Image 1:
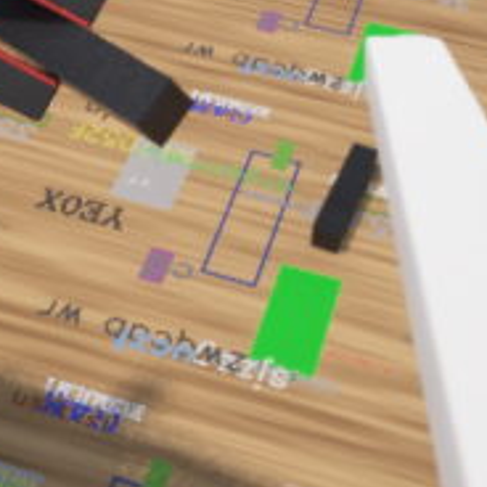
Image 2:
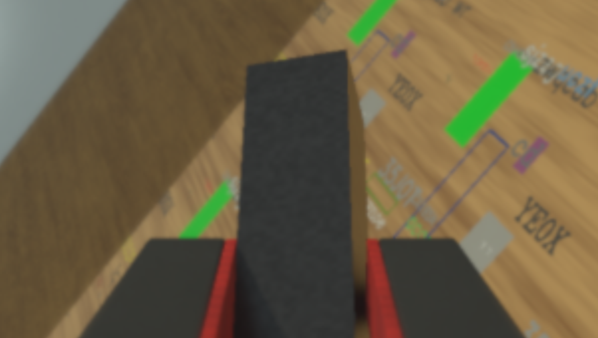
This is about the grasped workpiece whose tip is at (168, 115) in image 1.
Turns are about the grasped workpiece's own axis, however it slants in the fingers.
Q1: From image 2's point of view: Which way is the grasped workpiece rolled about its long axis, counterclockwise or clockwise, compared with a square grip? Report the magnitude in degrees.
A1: 12 degrees counterclockwise
